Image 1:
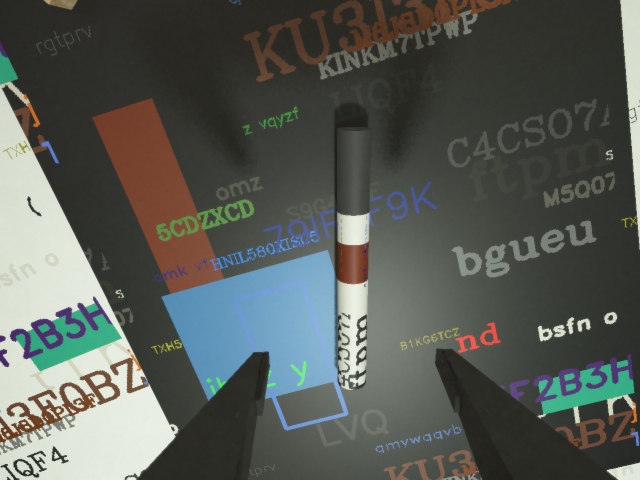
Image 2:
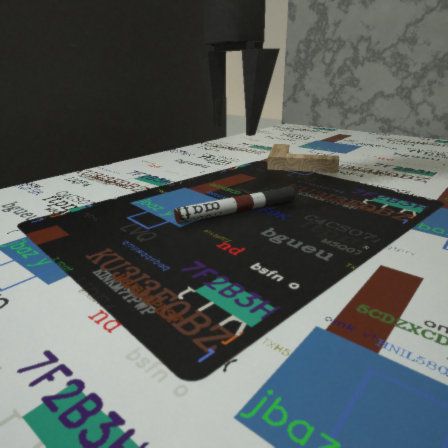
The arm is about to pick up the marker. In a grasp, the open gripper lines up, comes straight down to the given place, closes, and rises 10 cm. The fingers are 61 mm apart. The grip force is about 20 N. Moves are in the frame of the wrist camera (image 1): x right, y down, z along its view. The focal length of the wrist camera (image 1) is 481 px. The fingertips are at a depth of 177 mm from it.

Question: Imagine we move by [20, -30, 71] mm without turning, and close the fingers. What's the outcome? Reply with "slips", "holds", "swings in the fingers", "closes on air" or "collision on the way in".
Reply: holds

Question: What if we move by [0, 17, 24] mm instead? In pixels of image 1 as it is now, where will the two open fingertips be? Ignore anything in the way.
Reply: [275, 385] and [421, 383]

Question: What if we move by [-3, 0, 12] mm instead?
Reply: [264, 351] and [419, 348]

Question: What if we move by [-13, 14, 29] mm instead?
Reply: [246, 374] and [388, 371]

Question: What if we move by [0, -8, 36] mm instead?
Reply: [278, 320] and [415, 318]

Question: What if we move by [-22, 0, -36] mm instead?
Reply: [182, 388] and [389, 385]

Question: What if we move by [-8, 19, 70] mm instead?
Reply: [268, 361] and [387, 359]

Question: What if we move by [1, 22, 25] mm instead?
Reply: [278, 396] and [424, 393]
